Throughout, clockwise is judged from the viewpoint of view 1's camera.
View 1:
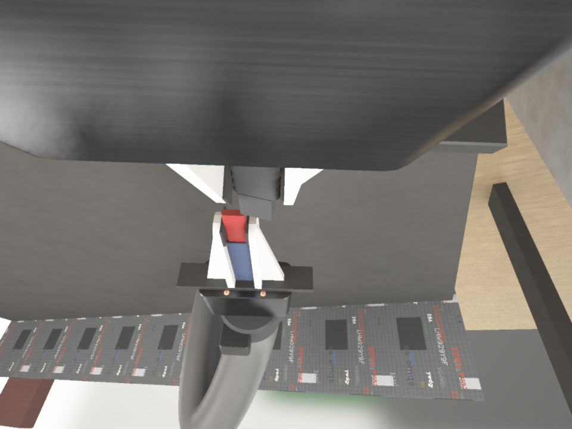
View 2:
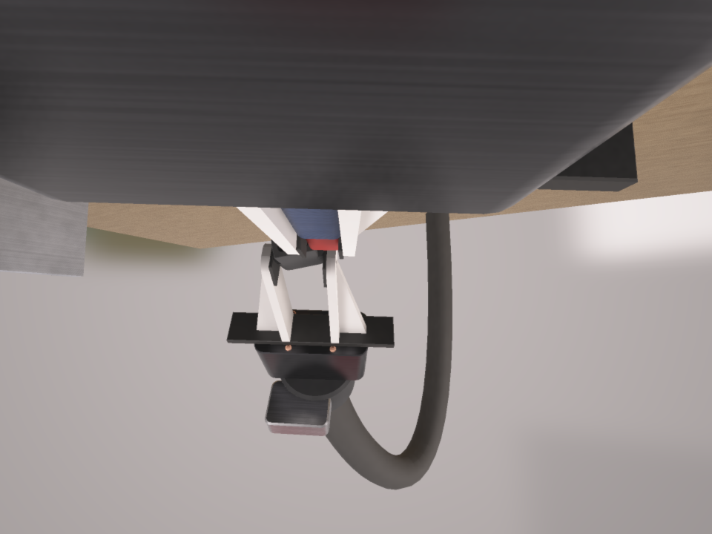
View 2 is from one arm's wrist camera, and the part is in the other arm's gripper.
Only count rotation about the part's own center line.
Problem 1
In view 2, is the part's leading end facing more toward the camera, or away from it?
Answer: Toward
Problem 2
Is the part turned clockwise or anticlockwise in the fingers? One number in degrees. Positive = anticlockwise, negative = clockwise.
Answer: -13.2
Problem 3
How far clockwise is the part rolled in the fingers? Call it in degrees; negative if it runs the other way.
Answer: 13.2
